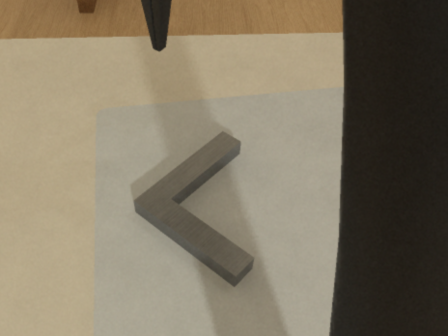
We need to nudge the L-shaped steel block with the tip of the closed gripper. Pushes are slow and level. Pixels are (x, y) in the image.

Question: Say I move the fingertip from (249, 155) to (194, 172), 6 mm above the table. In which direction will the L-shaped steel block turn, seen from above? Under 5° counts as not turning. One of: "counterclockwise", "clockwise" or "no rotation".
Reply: counterclockwise
